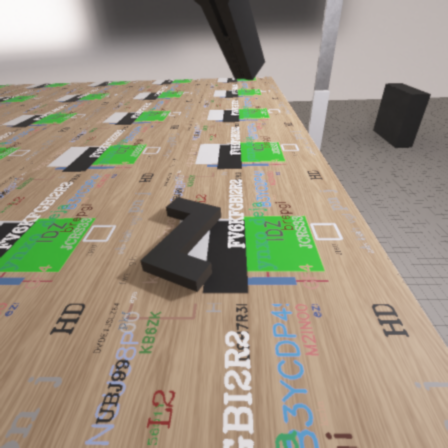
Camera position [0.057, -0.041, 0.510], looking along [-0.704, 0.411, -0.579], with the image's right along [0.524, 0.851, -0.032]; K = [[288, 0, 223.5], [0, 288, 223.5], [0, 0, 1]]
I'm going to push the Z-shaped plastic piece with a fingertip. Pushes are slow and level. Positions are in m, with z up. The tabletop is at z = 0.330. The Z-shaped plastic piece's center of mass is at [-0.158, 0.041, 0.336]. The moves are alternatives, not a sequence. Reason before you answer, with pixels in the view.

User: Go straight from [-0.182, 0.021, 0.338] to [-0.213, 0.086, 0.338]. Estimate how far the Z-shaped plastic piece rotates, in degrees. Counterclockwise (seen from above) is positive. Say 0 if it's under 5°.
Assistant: Center of mass: [185, 236]
Path: [158, 229] to [200, 198]
Looking along the push, its line passes 0.030 m left of the center of mass.
Pushing on the left turns it clockwise.
Answer: -20

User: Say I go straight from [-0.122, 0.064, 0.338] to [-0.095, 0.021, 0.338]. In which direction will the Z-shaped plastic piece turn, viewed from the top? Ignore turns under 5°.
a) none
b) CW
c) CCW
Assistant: Center of mass: [185, 236]
Path: [224, 245] to [196, 282]
Looking along the push, its line passes 0.043 m left of the center of mass.
Pushing on the left turns it clockwise.
Answer: b
